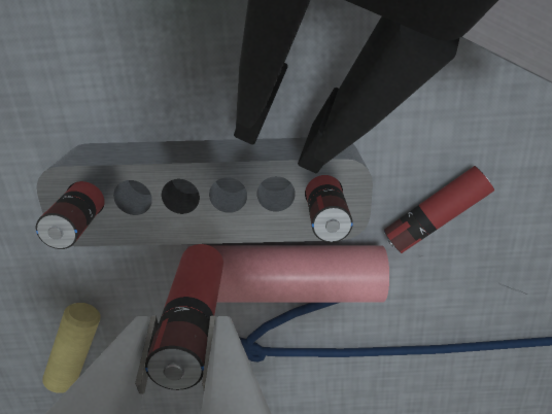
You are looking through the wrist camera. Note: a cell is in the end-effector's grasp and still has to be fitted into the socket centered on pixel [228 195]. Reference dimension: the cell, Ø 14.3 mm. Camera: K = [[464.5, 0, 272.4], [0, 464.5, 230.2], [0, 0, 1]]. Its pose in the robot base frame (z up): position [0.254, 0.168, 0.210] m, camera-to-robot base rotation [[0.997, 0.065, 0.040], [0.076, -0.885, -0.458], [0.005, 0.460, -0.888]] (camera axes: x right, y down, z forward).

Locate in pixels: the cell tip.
(202, 262)
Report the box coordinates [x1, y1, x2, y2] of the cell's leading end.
[181, 243, 223, 279]
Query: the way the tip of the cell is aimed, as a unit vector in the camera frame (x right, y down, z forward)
[0.00, -0.46, 0.89]
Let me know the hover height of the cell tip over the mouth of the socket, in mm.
38.5 mm
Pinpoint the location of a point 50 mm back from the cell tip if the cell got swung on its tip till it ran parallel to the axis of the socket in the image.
(175, 369)
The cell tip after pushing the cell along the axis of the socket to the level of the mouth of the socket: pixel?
(214, 213)
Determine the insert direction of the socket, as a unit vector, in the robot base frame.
[0.00, 0.00, -1.00]
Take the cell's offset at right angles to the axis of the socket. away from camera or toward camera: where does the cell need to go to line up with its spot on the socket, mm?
toward camera, 9.1 mm
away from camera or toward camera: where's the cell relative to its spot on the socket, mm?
away from camera, 9.1 mm
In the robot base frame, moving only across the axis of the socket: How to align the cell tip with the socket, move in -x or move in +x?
+x
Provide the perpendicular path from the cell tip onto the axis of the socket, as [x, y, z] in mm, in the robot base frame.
[5.3, 8.3, 0.0]
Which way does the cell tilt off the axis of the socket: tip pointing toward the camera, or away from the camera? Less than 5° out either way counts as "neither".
neither
